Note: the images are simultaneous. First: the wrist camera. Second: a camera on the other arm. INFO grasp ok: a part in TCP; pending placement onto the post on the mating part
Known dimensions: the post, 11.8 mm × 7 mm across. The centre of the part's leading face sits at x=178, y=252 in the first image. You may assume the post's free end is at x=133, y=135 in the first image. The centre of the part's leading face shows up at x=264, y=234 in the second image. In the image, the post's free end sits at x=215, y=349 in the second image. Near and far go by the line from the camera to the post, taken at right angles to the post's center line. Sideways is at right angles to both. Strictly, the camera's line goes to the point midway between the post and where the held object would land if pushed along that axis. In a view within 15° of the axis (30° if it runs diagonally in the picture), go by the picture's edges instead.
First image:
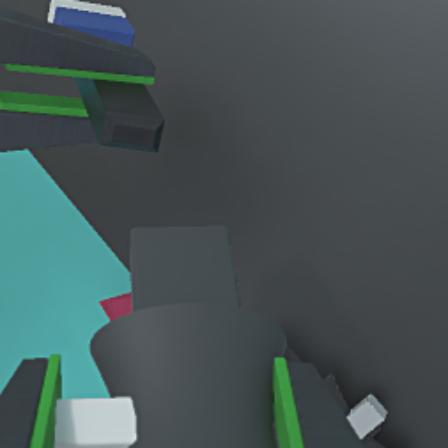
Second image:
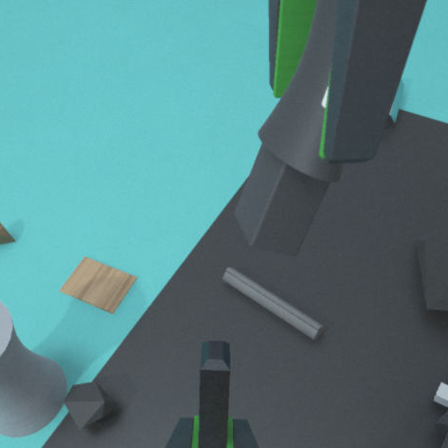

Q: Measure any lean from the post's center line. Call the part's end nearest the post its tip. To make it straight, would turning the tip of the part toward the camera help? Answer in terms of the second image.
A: Yes
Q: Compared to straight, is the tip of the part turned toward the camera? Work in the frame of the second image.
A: No
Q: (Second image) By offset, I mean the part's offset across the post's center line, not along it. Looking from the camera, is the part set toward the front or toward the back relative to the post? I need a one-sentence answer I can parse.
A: It is set toward the back.
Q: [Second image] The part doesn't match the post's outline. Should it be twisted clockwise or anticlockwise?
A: clockwise
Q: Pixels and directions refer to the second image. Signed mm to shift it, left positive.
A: 10 mm
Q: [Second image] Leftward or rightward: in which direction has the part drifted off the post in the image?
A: Rightward
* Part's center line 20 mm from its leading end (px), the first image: x=187, y=342
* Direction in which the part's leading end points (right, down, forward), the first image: [-0.03, -0.49, 0.87]
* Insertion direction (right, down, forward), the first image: [-0.16, -0.22, 0.96]
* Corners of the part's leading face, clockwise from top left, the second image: x=233, y=212, x=276, y=223, x=297, y=257, x=249, y=246
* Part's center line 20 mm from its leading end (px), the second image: x=297, y=155
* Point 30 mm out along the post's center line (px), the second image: x=219, y=232
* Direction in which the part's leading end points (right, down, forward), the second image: [-0.33, 0.85, 0.41]
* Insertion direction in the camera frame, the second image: [-0.03, 0.93, 0.36]
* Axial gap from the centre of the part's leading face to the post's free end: 28 mm
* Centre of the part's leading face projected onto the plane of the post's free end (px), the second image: x=257, y=339
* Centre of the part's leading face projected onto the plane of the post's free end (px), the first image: x=149, y=188
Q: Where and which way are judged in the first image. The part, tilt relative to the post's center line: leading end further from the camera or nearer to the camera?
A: Nearer
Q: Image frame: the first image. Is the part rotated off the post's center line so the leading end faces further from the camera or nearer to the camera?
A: Nearer
